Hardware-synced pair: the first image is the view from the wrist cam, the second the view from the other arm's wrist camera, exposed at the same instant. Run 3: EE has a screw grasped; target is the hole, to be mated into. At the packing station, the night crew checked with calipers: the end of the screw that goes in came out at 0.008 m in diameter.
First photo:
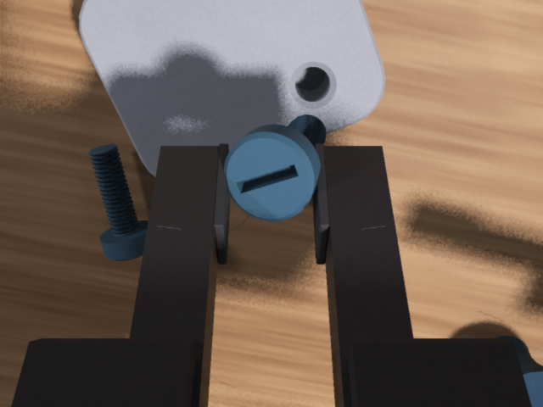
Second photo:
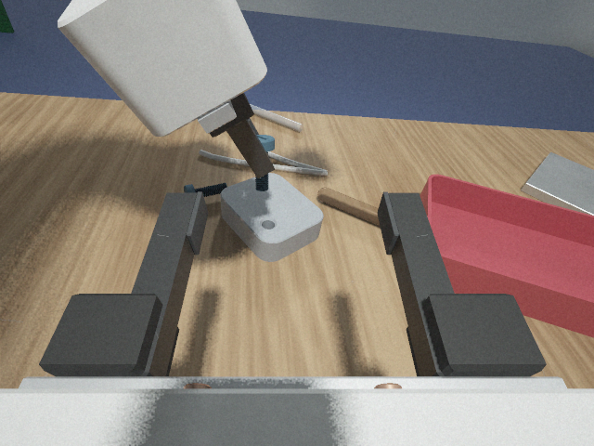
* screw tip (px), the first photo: [308, 132]
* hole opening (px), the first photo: [313, 85]
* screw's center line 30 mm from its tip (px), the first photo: [267, 178]
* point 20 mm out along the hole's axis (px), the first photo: [319, 102]
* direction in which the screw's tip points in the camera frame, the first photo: [0.27, -0.35, 0.90]
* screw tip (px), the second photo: [262, 189]
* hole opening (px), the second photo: [268, 223]
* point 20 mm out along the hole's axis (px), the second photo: [270, 199]
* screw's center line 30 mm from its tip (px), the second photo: [261, 138]
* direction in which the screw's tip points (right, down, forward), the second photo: [-0.02, 0.88, 0.48]
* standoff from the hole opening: 26.7 mm
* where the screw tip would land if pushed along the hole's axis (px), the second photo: [260, 221]
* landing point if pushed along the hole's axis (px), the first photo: [302, 105]
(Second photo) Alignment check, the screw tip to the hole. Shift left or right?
right
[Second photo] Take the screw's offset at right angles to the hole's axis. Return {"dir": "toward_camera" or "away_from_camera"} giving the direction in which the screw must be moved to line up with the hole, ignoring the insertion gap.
{"dir": "toward_camera"}
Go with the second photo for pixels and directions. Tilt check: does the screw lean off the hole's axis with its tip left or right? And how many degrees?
right, 5 degrees
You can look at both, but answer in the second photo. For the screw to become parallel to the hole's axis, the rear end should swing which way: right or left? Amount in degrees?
right, 5 degrees
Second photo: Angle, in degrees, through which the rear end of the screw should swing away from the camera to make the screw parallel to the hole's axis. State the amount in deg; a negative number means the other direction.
-15
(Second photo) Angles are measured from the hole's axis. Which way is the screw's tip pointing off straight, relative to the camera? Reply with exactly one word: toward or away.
toward
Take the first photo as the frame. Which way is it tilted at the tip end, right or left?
right
